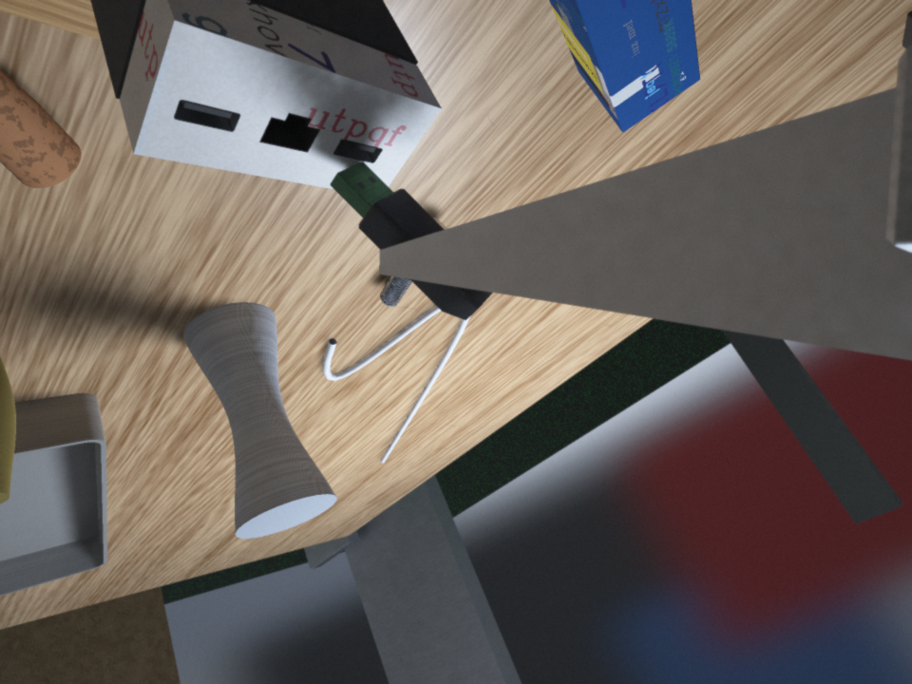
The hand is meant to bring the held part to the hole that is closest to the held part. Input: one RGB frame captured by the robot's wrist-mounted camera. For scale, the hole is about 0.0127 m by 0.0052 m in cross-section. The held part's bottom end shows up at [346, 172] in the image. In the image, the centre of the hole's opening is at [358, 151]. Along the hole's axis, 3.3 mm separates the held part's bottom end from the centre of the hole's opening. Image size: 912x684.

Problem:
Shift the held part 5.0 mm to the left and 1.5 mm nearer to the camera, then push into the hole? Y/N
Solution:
No. That move goes the wrong way. Swing the held part's tail end 20° to the left and 26° nearer to the camera, pivoting on its tip. Move the held part 5.0 mm to the right and 1.5 mm nearer to the camera. Then guide it straight in.

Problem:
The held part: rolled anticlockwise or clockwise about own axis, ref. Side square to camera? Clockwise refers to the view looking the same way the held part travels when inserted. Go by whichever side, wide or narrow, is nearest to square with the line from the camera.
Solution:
Anticlockwise

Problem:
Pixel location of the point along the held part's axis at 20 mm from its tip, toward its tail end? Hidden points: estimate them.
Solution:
[402, 229]

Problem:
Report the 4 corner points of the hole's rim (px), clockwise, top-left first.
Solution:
[341, 138], [383, 148], [374, 163], [332, 154]

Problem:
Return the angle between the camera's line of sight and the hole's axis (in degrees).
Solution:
47

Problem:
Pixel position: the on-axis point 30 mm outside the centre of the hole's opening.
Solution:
[401, 242]

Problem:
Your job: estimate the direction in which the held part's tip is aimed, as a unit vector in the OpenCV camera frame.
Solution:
[-0.71, -0.71, -0.06]

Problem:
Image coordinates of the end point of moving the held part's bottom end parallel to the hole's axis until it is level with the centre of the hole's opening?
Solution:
[342, 163]

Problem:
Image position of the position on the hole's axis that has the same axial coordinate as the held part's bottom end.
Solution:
[362, 160]
